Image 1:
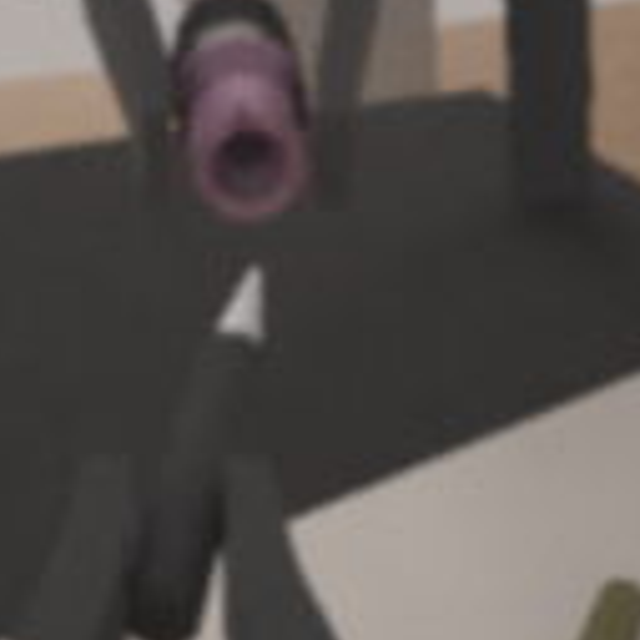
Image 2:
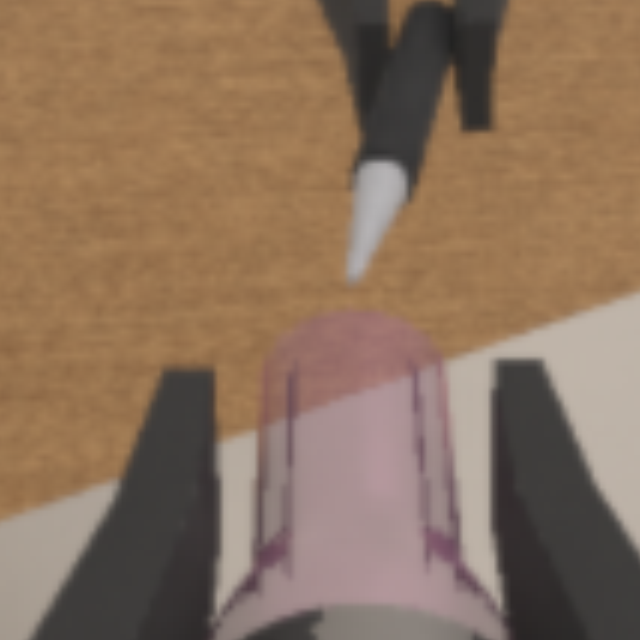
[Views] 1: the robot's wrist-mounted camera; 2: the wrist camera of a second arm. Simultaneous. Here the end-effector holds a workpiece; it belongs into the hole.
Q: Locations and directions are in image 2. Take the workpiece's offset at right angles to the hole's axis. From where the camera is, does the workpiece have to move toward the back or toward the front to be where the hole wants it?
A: front

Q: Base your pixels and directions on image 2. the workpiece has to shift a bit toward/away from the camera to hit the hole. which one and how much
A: toward, 7.6 mm

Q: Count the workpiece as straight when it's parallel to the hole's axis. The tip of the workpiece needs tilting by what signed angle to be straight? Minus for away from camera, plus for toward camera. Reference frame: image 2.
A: -6.1°

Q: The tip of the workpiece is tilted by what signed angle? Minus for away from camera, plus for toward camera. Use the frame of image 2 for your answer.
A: +6.1°

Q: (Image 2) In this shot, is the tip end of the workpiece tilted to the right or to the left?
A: It's tilted to the left.

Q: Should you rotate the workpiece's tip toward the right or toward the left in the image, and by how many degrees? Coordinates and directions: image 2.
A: Toward the right, 9.6°
